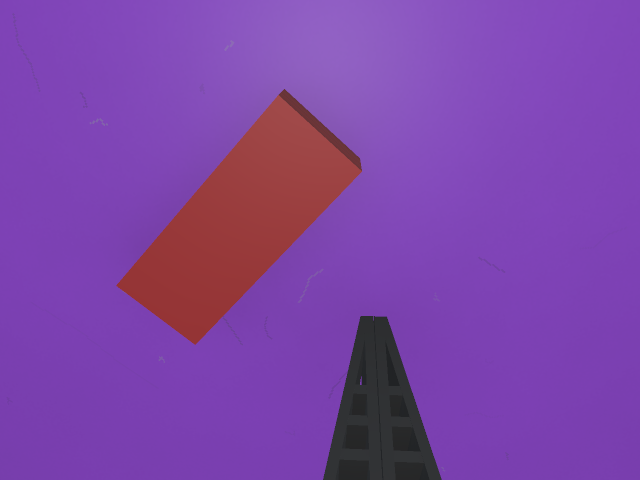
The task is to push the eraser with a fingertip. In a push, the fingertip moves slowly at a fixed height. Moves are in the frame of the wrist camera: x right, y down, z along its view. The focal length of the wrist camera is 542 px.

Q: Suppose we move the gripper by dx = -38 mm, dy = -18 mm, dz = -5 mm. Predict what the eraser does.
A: It slides, and turns clockwise by about 30° (seen from above).
